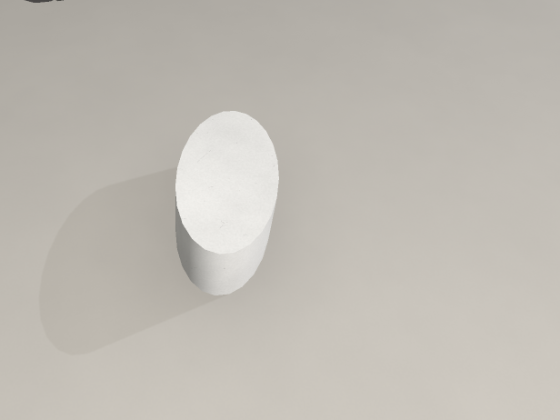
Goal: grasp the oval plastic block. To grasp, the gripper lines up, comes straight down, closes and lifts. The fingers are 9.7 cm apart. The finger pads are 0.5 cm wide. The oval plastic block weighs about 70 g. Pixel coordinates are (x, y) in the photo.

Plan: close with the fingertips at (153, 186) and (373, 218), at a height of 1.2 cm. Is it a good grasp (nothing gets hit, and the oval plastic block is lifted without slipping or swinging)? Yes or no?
Yes
